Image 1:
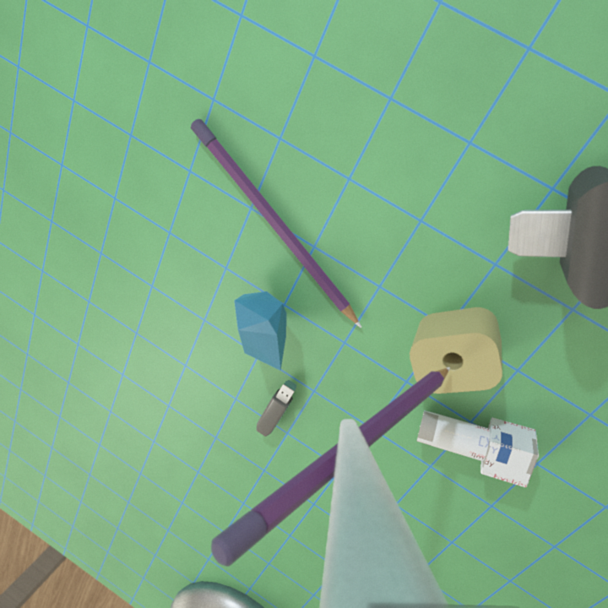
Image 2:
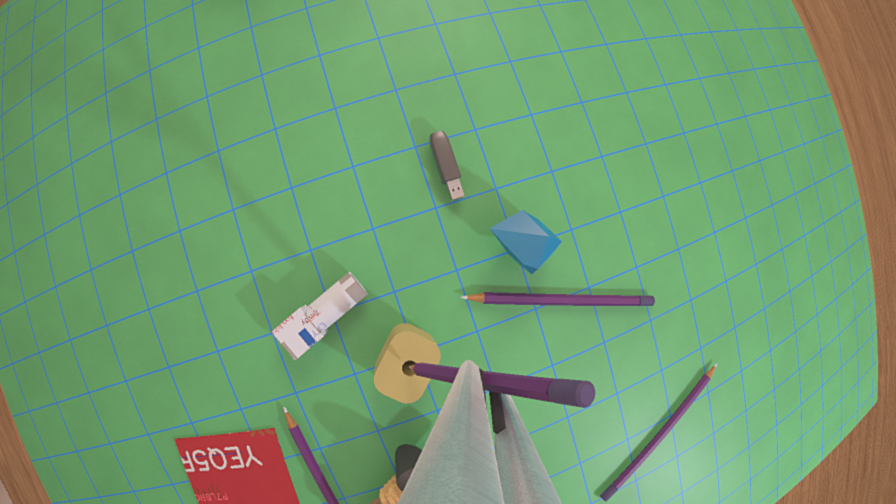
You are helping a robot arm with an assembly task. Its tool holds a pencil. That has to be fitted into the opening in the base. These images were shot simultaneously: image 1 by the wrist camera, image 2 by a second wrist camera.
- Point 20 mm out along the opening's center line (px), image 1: (449, 382)
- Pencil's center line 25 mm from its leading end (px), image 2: (426, 370)

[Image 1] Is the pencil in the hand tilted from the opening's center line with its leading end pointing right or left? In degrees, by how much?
19° right

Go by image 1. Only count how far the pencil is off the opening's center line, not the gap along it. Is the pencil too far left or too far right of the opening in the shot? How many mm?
Left, 1.2 mm

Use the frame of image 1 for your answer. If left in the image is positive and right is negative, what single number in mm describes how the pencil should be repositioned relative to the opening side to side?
-1.2 mm

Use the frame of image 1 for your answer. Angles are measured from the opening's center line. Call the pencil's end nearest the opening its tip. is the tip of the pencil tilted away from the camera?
yes

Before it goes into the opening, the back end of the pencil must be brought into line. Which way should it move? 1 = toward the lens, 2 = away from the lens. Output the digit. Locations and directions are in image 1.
2

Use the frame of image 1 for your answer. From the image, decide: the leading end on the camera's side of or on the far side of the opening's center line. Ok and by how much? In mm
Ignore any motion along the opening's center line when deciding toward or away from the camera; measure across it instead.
1.4 mm to the far side

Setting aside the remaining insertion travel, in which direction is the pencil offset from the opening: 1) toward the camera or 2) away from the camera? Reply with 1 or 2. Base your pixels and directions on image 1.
2
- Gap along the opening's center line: 4.3 mm
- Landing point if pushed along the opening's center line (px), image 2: (409, 365)
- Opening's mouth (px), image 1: (453, 361)
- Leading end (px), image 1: (449, 368)
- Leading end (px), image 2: (410, 367)
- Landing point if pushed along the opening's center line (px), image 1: (450, 363)
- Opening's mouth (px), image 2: (409, 368)
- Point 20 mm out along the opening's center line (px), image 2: (411, 377)
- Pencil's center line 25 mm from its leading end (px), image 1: (426, 386)

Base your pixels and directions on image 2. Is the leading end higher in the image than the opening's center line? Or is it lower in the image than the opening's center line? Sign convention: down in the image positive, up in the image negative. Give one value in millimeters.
-1.8

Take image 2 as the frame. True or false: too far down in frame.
False
